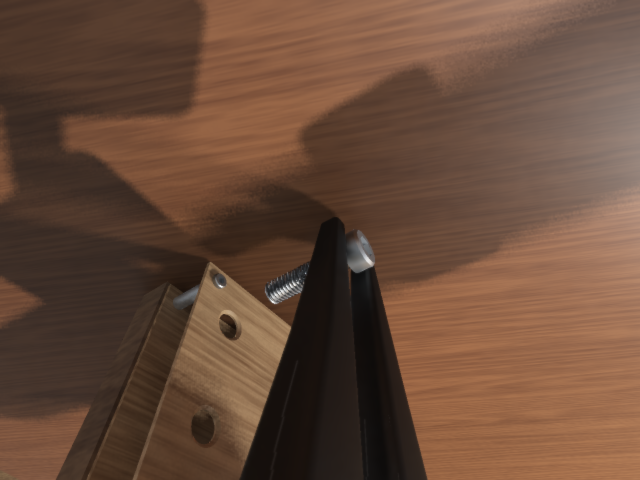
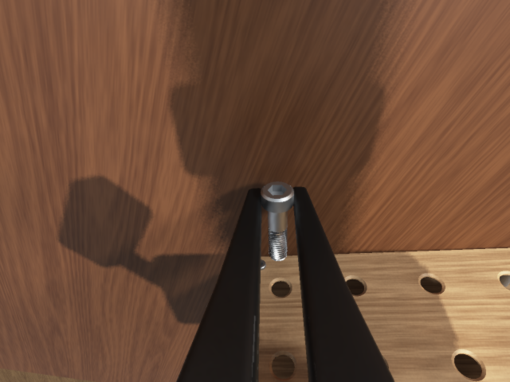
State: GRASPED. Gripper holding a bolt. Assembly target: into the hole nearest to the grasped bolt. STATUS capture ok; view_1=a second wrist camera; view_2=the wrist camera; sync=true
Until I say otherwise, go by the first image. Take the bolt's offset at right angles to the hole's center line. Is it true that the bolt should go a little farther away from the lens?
No
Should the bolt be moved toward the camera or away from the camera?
toward the camera
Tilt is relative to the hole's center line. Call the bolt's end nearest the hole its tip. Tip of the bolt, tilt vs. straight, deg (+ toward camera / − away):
4°
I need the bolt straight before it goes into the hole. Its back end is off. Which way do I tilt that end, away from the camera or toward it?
Toward the camera.
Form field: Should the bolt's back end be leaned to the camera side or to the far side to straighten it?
The back end should be leaned 4° to the camera side.
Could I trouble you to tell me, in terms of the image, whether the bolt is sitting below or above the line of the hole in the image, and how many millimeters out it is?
Above, 3.4 mm
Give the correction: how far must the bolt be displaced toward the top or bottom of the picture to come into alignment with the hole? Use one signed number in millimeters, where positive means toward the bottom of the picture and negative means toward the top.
+3.4 mm
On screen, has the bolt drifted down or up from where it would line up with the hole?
Up
